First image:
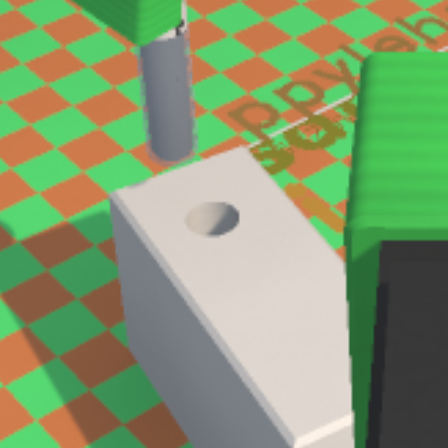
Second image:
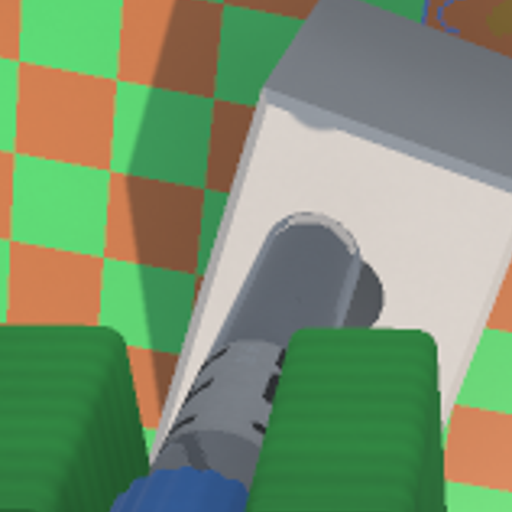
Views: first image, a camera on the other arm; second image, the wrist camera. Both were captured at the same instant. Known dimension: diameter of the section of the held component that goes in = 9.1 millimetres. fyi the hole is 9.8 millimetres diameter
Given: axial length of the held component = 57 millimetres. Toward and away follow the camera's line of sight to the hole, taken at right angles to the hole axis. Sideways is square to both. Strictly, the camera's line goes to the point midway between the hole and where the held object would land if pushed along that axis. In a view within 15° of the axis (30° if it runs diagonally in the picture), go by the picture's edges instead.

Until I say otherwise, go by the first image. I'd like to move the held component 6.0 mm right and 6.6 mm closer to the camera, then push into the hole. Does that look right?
Yes. It's already straight, so go ahead.
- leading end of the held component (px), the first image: (173, 152)
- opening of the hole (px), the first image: (212, 218)
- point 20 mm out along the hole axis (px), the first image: (205, 133)
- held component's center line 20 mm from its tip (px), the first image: (164, 63)
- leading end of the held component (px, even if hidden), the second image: (313, 255)
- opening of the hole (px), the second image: (335, 295)
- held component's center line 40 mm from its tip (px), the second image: (223, 472)
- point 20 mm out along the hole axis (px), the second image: (303, 385)
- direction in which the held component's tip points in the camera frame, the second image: [0.00, -0.43, 0.90]
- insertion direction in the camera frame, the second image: [0.00, -0.43, 0.90]
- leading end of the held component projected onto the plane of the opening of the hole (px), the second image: (331, 212)
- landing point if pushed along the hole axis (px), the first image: (177, 199)
